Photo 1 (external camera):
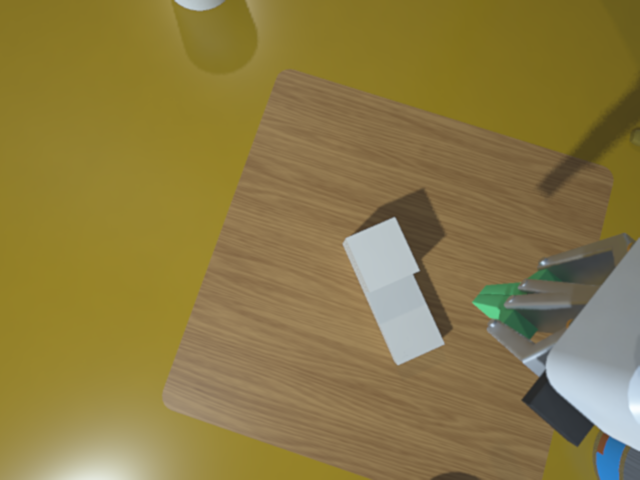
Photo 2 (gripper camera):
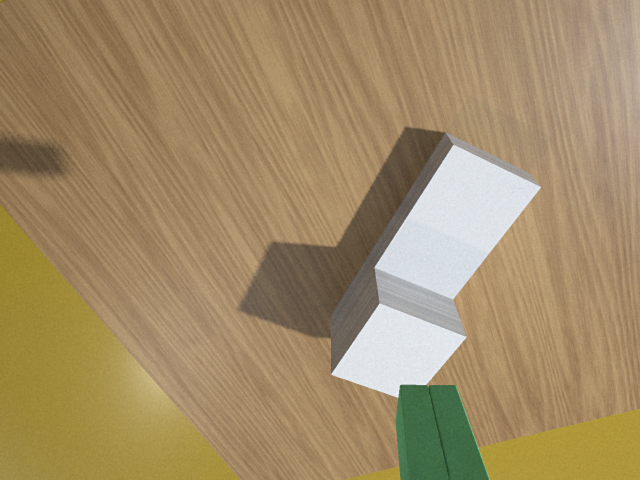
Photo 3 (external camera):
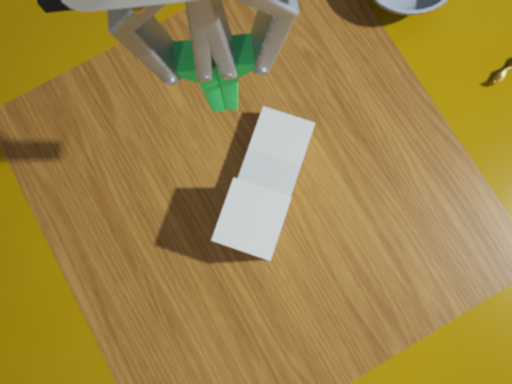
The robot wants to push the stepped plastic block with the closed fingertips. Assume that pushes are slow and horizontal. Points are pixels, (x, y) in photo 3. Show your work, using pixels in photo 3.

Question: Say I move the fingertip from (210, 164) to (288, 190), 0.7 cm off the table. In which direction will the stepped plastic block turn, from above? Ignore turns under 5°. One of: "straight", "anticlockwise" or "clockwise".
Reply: Center of mass: (260, 197)
Looking along the push, its line passes 1.4 cm left of the center of mass.
Pushing on the left turns it clockwise.
Answer: clockwise
